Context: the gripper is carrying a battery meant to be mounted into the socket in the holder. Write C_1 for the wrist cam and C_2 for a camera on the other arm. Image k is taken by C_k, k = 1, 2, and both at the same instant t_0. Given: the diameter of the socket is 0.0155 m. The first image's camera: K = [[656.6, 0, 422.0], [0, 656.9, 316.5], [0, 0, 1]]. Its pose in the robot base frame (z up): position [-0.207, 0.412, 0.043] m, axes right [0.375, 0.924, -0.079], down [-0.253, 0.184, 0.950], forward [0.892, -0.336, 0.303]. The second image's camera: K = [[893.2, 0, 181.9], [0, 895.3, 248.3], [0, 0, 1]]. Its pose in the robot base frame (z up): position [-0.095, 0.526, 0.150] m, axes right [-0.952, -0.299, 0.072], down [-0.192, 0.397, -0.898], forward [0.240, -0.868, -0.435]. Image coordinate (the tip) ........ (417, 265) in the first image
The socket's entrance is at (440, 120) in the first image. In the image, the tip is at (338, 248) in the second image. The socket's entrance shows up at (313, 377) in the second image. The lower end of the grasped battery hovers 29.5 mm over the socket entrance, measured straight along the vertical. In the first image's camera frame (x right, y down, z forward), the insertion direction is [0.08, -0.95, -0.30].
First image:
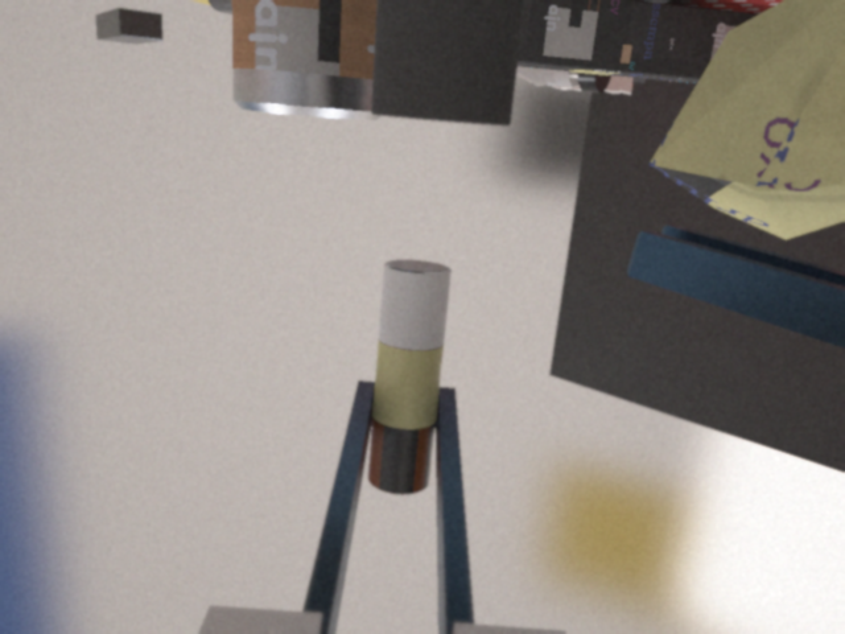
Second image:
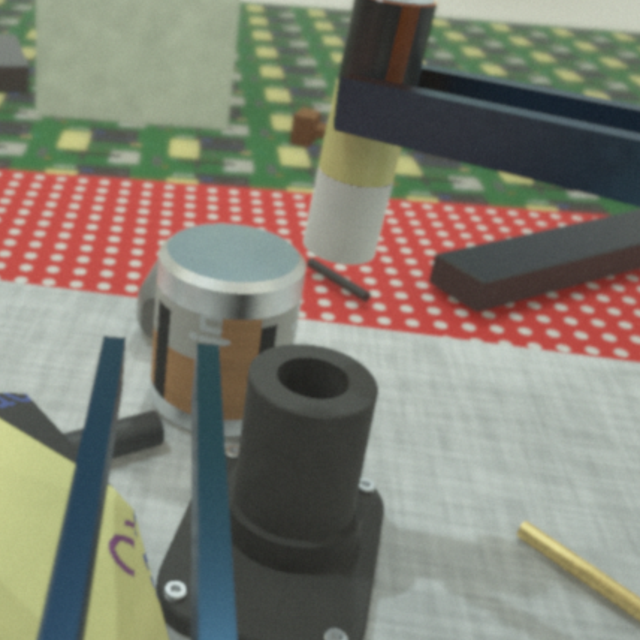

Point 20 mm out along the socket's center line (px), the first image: (432, 221)
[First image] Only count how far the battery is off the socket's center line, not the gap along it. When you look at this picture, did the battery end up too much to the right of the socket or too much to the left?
left
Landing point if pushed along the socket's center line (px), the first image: (429, 119)
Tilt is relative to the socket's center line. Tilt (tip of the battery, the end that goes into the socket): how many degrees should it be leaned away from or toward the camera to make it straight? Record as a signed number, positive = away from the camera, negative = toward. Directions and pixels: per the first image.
-3°
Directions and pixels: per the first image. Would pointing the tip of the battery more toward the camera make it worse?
No
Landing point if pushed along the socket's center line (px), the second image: (318, 373)
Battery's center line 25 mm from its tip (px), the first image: (407, 377)
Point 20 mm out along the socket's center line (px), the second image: (326, 294)
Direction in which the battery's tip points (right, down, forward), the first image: [0.09, -0.96, -0.25]
